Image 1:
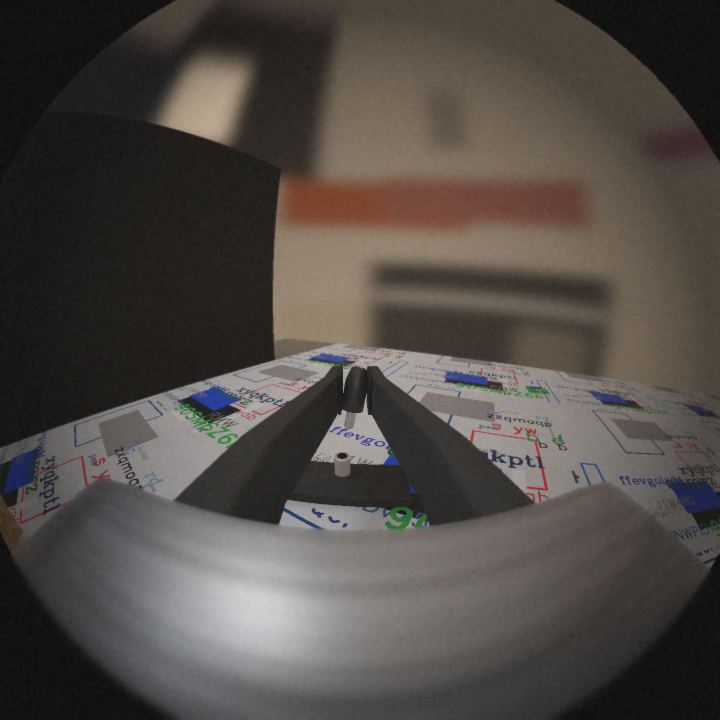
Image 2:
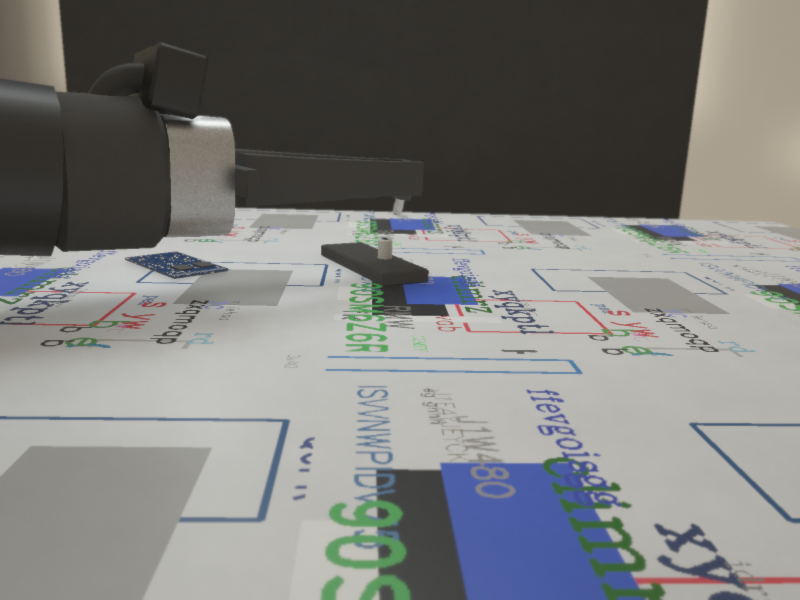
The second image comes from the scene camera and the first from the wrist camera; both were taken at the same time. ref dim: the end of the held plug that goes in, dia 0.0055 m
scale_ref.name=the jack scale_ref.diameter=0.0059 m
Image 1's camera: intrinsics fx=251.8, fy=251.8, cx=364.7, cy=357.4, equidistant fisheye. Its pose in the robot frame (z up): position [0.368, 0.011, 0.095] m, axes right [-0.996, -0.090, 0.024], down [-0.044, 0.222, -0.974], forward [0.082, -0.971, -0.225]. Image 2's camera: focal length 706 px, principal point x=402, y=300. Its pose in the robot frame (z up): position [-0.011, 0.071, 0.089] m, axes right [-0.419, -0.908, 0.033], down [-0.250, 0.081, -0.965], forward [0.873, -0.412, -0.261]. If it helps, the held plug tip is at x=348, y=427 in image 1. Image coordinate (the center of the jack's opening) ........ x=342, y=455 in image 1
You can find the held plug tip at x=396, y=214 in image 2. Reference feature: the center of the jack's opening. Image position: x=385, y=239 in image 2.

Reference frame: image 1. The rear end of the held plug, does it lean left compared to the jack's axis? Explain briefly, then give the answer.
Tip at x=348, y=427
30 mm back along its center line: x=357, y=375
If it were straight, that would be at x=348, y=376
The difference has a component of 9.3 px right
At about 1.93 px/mm, that's 9.3 / 1.93 = 4.8 mm
Its rear end leans asin(4.8 / 30) = 9° that way, so its tip points left
Answer: No
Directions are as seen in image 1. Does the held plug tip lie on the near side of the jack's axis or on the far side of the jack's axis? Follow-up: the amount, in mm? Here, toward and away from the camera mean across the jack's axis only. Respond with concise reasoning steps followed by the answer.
Image 1: tip at x=348, y=427, jack at x=342, y=455
Image 2: tip at x=396, y=214, jack at x=385, y=239
Let g be the gap along the axis, d the offset away from image 1's camera, and s the offset to the right in image 1
s ≈ 3.8 mm
In image 1 it looks 15.6 mm out along the axis: 0.82 g + 0.58 d - 0.01 s = 15.6
In image 2 it looks 6.5 mm across the axis (right is positive): 0.84 d + 0.55 s = 6.5
Solving: g = 15.4 mm, d = 5.2 mm
Answer: Far side, 5.2 mm
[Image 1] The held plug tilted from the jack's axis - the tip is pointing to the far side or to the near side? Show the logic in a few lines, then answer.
If it were straight, the held plug would be seen about 61° from end-on
It's seen about 69° from end-on
Its rear end leans 69 - 61 = 8° to the far side, so its tip points to the near side
Answer: Near side
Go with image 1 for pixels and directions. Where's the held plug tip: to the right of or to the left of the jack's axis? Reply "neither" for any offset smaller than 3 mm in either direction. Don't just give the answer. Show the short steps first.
Tip at x=348, y=427, jack at x=342, y=455
Gap along the axis ≈ 15.4 mm
Pushed straight in, it lands at x=348, y=450
Its miss has a component of 6.7 px right
Scale that way ≈ 1.76 px/mm
Offset = 6.7 / 1.76 = 3.8 mm
Answer: Right
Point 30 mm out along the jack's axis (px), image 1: x=341, y=407
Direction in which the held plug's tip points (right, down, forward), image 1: [-0.17, 0.98, 0.09]
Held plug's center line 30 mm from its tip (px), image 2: x=407, y=167
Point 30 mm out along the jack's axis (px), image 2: x=386, y=190
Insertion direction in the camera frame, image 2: [-0.03, 0.96, 0.26]
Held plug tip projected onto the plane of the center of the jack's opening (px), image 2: x=395, y=239
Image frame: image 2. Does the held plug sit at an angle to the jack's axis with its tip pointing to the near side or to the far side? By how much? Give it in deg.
Far side, 4 degrees
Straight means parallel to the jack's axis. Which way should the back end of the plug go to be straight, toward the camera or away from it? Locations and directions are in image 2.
Away from the camera, by 4°.
